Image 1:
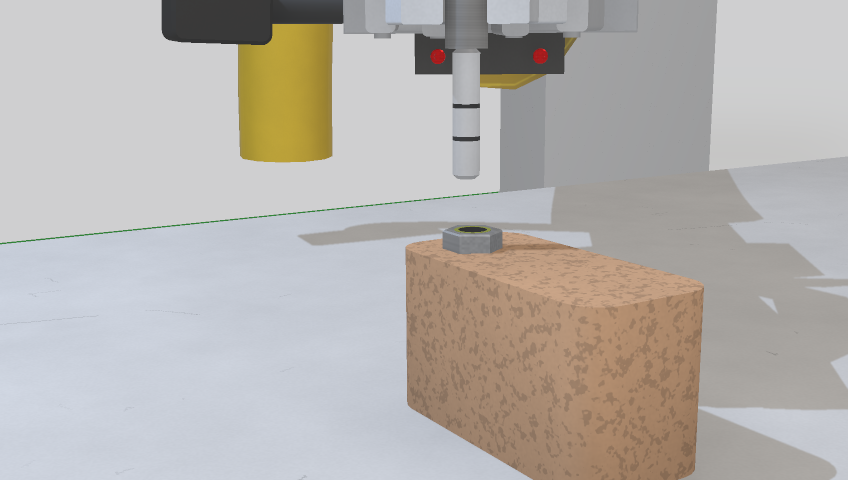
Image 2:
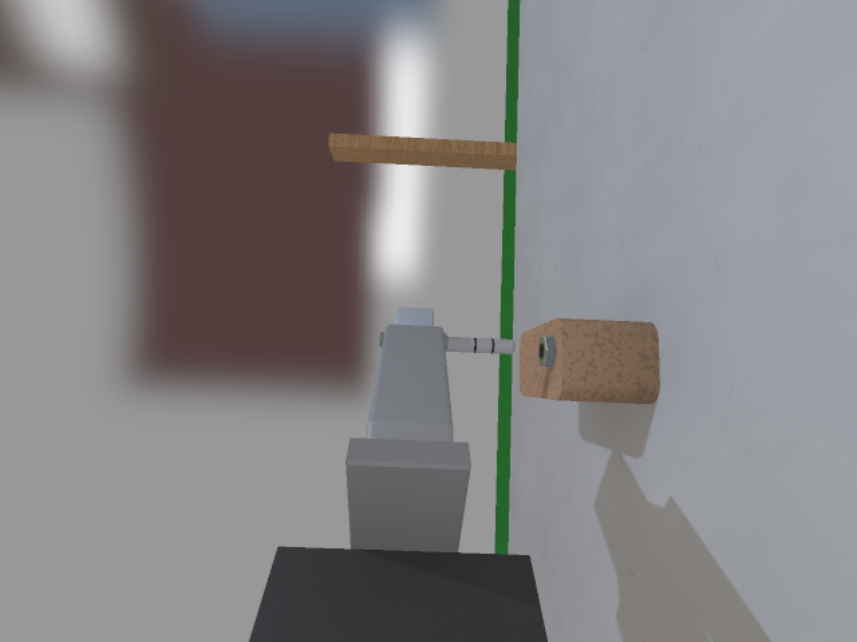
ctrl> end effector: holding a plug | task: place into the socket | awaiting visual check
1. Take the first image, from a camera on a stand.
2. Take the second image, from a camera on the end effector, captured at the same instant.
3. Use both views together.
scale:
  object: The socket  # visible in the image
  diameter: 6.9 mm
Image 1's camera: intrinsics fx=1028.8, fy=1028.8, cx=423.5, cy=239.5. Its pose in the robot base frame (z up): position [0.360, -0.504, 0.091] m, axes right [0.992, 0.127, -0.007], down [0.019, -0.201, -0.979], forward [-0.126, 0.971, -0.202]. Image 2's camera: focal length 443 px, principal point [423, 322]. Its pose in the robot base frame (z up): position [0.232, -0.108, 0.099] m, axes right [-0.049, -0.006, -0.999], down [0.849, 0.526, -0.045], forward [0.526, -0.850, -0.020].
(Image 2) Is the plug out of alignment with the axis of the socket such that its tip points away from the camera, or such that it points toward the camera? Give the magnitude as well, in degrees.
0°
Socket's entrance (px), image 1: [472, 229]
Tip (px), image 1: [466, 178]
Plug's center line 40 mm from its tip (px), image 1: [466, 3]
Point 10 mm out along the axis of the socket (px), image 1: [472, 187]
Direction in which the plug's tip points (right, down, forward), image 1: [0.01, 0.98, 0.20]
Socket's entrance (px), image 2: [541, 351]
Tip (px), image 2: [513, 347]
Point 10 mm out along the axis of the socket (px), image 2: [518, 350]
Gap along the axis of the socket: 12.3 mm
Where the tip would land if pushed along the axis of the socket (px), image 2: [542, 348]
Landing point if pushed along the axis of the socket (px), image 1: [466, 229]
